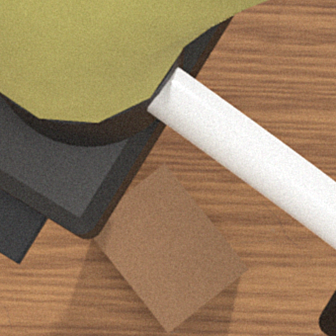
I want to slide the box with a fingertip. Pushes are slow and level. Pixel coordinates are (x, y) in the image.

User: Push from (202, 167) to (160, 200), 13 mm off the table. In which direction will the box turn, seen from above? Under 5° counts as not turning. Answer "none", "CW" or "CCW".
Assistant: CCW
